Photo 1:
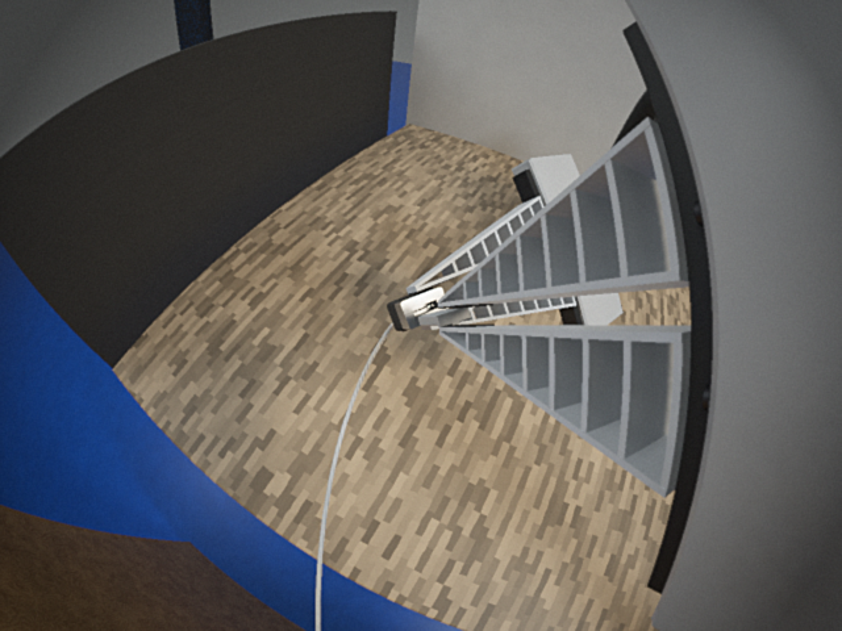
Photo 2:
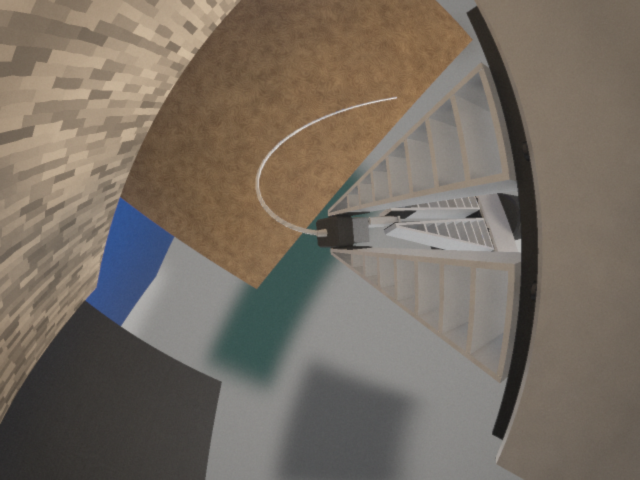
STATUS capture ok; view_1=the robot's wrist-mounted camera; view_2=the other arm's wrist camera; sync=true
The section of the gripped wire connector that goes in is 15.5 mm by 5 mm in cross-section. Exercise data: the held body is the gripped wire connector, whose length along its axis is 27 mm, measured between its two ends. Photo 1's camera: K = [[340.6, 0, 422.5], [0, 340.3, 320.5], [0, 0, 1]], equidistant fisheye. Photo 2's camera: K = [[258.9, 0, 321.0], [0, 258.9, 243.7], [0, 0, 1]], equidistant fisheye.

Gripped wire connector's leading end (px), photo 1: [431, 317]
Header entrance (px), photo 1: [426, 308]
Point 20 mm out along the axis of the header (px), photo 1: [441, 306]
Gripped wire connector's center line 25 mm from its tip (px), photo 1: [452, 316]
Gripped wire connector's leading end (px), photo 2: [364, 222]
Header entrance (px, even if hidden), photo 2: [357, 230]
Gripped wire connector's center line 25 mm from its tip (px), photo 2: [391, 221]
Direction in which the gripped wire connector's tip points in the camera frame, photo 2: [-0.90, 0.08, -0.43]
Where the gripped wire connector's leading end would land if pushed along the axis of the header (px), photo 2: [355, 223]
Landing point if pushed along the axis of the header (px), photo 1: [426, 317]
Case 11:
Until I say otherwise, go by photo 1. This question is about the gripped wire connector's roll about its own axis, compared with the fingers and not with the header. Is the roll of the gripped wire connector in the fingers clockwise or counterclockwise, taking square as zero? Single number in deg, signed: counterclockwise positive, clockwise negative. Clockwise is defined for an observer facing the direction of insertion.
13
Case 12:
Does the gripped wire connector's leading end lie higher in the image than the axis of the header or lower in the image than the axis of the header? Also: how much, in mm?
Lower, 5 mm
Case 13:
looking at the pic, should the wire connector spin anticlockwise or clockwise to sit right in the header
anticlockwise
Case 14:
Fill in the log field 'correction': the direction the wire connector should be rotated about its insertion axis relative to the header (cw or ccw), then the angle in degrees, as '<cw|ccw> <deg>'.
ccw 6
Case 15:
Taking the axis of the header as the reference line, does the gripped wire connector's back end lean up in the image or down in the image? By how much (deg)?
0°
